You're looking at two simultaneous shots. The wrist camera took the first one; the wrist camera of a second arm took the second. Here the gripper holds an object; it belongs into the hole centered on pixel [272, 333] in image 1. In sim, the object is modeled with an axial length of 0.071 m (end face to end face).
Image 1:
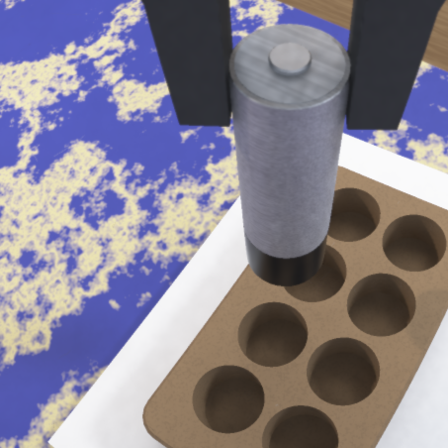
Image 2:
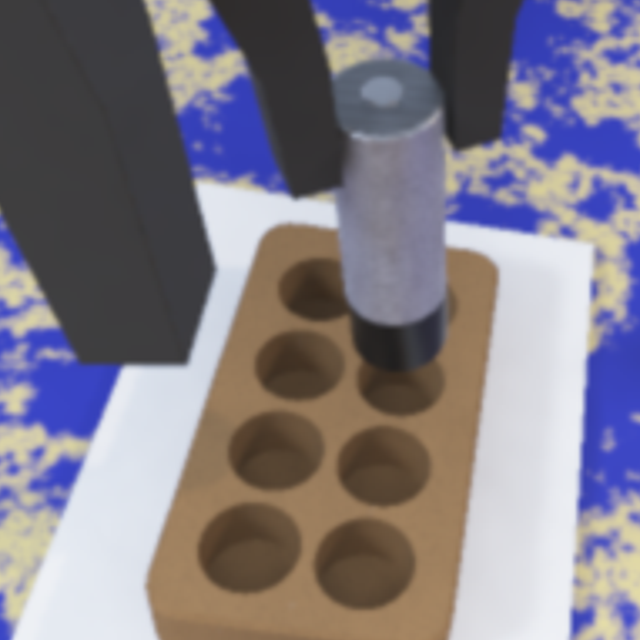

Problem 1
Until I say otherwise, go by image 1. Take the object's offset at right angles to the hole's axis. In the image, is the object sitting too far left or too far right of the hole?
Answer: Right
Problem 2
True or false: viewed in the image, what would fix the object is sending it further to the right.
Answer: False
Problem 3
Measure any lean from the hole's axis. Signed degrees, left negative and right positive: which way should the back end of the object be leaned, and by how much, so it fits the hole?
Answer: -6°
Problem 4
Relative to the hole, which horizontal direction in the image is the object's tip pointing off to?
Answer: Left
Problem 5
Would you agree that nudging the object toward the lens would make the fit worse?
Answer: No
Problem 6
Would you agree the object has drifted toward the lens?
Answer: No
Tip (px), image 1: x=285, y=251
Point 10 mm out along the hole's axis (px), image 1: x=268, y=323
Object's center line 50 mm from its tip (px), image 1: x=288, y=136
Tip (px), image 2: x=399, y=333
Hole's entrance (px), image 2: x=401, y=379
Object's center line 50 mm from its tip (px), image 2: x=388, y=176
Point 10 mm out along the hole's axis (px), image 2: x=403, y=355
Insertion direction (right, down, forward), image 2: [-0.15, 0.66, 0.73]
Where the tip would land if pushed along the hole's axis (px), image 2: x=391, y=425
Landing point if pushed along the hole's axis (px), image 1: x=295, y=299
